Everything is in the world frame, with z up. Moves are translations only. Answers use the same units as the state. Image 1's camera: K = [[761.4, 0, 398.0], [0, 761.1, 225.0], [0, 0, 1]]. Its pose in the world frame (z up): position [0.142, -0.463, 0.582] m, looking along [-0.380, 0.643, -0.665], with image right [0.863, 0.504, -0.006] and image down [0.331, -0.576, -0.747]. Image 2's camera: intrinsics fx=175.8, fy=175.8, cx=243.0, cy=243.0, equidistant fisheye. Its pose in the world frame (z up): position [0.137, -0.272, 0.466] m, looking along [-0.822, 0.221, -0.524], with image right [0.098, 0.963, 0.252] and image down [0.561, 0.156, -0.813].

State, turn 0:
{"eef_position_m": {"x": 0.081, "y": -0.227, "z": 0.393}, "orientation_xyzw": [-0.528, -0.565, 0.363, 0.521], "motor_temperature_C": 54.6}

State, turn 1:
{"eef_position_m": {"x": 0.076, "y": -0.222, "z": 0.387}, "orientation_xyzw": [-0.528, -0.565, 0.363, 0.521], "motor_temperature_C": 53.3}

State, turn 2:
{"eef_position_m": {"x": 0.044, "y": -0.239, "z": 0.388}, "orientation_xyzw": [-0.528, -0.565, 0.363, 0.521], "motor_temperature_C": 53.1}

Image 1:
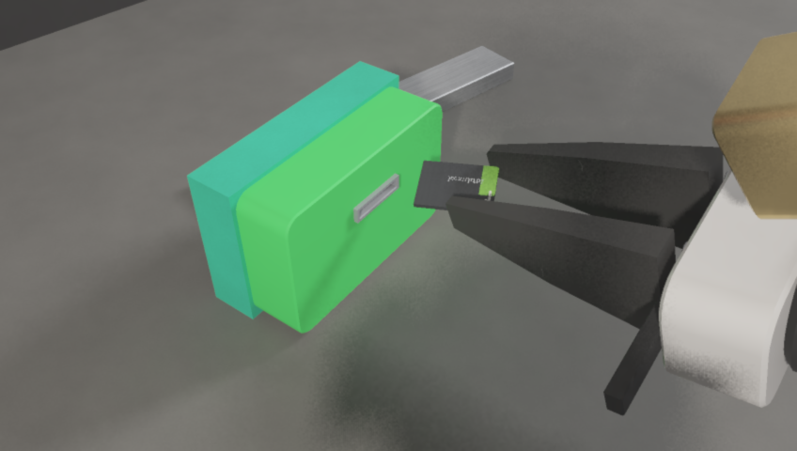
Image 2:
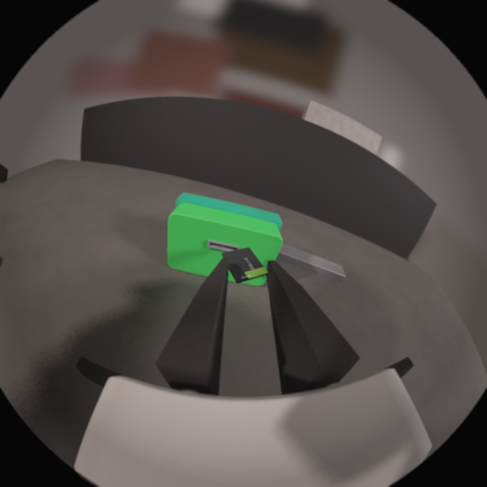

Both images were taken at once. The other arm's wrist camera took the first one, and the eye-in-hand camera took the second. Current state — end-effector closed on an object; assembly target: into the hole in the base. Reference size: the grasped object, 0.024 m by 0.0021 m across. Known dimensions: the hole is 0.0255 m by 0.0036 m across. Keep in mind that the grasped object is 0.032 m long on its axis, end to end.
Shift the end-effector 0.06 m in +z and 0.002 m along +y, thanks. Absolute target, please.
{"x": 0.044, "y": -0.237, "z": 0.448}

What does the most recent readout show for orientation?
[-0.528, -0.565, 0.363, 0.521]

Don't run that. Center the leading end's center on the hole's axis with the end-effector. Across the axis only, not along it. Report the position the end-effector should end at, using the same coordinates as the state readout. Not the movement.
{"x": 0.043, "y": -0.249, "z": 0.380}
